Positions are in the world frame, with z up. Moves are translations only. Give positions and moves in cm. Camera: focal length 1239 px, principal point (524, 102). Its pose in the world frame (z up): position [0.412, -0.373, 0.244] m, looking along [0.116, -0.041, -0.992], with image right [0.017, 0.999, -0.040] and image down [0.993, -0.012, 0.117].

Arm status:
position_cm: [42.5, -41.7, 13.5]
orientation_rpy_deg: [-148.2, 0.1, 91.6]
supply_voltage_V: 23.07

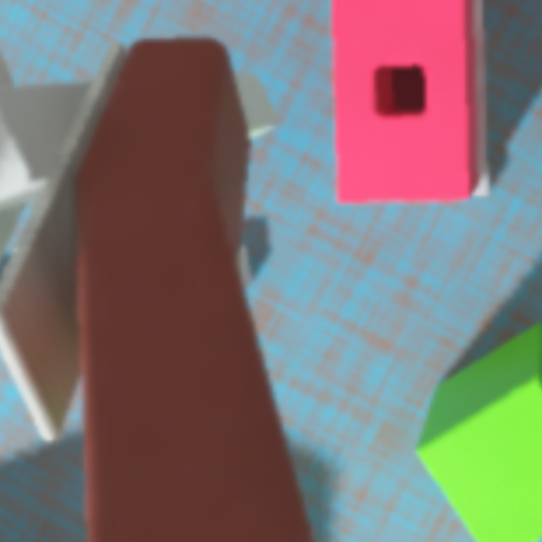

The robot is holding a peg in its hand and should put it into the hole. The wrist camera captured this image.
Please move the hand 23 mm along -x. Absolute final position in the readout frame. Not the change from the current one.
[40.2, -41.7, 13.5]
